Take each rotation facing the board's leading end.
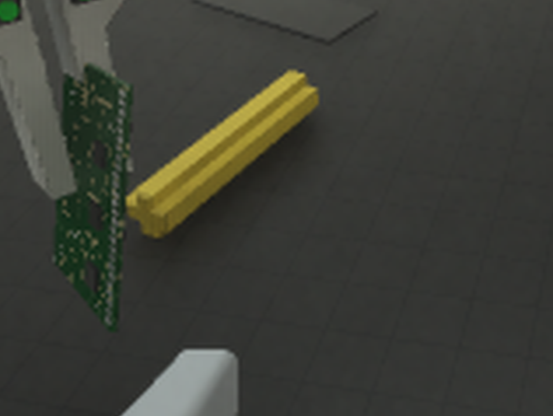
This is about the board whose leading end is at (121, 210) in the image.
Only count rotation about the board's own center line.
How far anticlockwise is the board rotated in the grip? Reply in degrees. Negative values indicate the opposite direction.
-17.3
